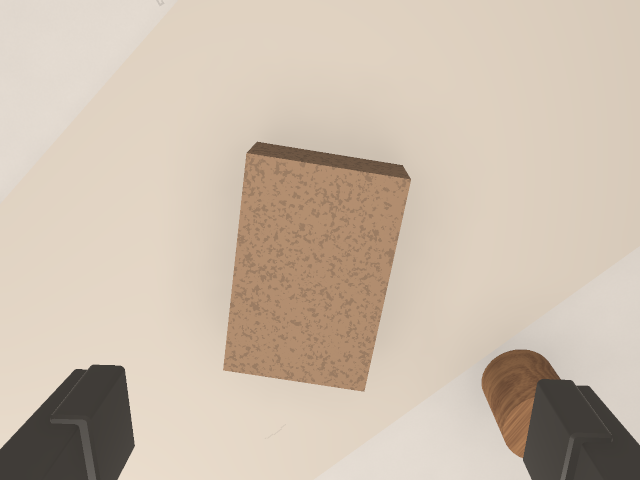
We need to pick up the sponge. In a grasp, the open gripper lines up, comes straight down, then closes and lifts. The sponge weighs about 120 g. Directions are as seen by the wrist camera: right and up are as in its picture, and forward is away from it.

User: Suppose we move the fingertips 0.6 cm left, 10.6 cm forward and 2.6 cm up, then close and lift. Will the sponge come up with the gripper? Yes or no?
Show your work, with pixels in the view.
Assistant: Open fingertips: (210, 261) and (409, 266)
Their height above the table: 1.5 cm
Way in: clear.
The fingers overlap it by 1.1 cm from their tips.
Width at the pads: 6.2 cm
Once gripped, the pads press on it about 5° from head-on.
Weight: about 120 g
Center of mass: (311, 269), 0.3 cm horizontally from the middle of where it's gripped
The pads can hold that.
Answer: Yes

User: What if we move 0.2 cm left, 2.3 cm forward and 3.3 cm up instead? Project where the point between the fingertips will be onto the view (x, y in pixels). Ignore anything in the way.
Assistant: (319, 251)

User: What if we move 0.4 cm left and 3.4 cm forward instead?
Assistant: (312, 372)

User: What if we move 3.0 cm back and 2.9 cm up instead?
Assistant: (331, 284)

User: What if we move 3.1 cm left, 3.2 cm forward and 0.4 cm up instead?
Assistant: (210, 356)

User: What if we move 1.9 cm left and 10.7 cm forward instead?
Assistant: (278, 326)

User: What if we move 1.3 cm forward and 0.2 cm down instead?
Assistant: (327, 402)
